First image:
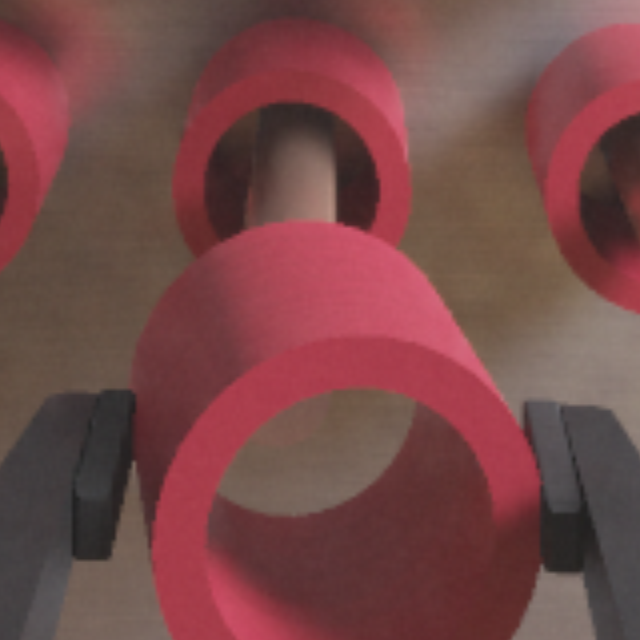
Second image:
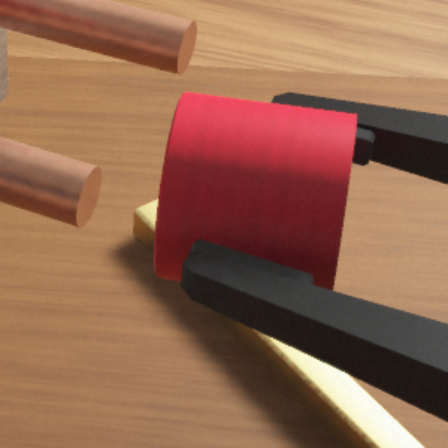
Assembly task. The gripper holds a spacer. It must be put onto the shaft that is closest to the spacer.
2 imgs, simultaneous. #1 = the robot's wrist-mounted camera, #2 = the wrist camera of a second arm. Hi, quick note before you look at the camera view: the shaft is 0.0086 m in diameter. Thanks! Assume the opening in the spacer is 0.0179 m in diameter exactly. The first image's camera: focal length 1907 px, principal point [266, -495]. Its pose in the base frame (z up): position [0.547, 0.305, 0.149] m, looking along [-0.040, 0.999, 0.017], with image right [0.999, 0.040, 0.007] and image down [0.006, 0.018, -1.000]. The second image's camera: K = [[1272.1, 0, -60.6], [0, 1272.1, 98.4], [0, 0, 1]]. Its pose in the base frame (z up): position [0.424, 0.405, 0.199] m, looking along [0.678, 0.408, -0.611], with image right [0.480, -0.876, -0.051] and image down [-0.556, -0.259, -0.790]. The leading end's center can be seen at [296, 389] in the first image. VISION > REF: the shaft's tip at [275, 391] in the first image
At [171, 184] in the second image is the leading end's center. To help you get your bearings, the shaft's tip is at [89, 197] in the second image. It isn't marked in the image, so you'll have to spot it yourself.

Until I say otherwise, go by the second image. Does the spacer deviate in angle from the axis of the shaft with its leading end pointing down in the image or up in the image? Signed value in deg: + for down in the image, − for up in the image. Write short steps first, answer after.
Leading end at [171, 184]
20 mm back along its center line: [331, 209]
If it were straight, that would be at [326, 231]
The difference has a component of 23.0 px up in the image
At about 8.1 px/mm, that's 23.0 / 8.1 = 2.8 mm
Its back end leans asin(2.8 / 20) = 8° that way, so its leading end points down in the image
Final answer: 8
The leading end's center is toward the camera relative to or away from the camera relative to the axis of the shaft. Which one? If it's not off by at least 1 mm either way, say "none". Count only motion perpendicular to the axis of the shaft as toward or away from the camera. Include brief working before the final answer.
The second image: leading end at [171, 184], shaft at [89, 197]
The first image: leading end at [296, 389], shaft at [275, 391]
Let g be the gap along the axis, d the offset away from the second image's camera, and s the offset downward in the second image
s ≈ -4.8 mm
In the second image it looks 9.5 mm out along the axis: 0.96 g + 0.28 d = 9.5
In the first image it looks 1.4 mm across the axis (right is positive): 0.77 d - 0.64 s = 1.4
Solving: g = 10.5 mm, d = -2.2 mm
Final answer: toward
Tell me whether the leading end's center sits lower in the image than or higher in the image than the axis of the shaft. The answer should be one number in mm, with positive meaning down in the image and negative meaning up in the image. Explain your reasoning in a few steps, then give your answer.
Leading end at [171, 184], shaft at [89, 197]
Gap along the axis ≈ 10.5 mm
Pushed straight on, it lands at [95, 161]
Its miss has a component of 35.9 px up in the image
Scale that way ≈ 7.52 px/mm
Offset = 35.9 / 7.52 = 4.8 mm
Final answer: -4.8
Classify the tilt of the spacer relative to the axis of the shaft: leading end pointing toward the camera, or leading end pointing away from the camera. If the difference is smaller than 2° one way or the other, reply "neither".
toward
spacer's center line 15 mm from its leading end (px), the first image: [333, 487]
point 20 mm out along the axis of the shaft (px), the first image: [265, 525]
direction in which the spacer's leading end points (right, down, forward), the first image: [-0.14, 0.04, 0.99]
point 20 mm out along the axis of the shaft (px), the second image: [234, 242]
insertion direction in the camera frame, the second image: [-0.88, -0.26, 0.41]
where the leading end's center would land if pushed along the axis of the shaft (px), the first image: [299, 328]
